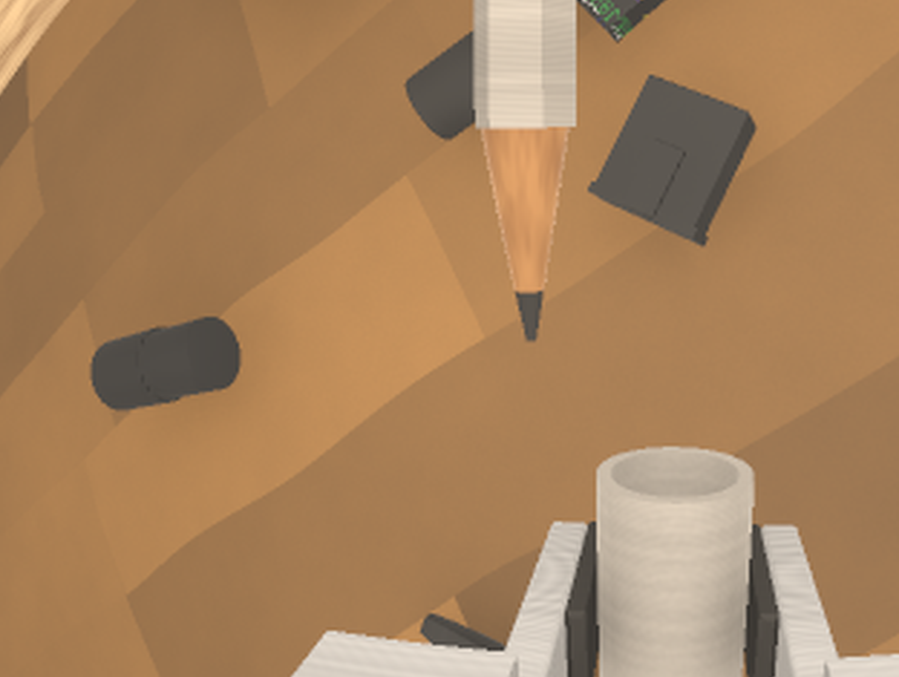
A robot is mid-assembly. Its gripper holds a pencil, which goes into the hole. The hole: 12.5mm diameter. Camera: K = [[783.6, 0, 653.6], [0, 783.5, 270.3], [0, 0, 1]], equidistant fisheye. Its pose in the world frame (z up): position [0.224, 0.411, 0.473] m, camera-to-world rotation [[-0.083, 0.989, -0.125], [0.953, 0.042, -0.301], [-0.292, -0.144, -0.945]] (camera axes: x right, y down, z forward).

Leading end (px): (531, 340)
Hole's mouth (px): (675, 472)
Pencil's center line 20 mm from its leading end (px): (524, 75)
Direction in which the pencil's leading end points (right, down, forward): [0.00, 0.98, 0.21]
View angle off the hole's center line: 69.0 degrees
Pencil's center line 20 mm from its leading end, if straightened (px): (531, 77)
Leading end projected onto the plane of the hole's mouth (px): (536, 524)
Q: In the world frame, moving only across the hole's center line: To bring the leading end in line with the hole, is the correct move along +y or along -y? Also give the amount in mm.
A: +y, 7 mm
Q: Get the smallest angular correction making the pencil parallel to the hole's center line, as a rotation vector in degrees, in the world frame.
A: [0, -6, 1]
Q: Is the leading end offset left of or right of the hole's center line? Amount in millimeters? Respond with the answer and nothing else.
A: Left, 12 mm
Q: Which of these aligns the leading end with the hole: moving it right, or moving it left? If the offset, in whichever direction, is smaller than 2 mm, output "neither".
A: Right
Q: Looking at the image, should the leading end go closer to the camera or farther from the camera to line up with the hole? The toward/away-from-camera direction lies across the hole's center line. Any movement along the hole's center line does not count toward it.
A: Farther
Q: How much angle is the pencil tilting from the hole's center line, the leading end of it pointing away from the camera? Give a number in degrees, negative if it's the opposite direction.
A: 5.8
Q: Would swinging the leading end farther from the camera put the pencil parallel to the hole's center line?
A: No
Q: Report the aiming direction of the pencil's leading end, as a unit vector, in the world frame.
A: [0.94, -0.02, -0.34]
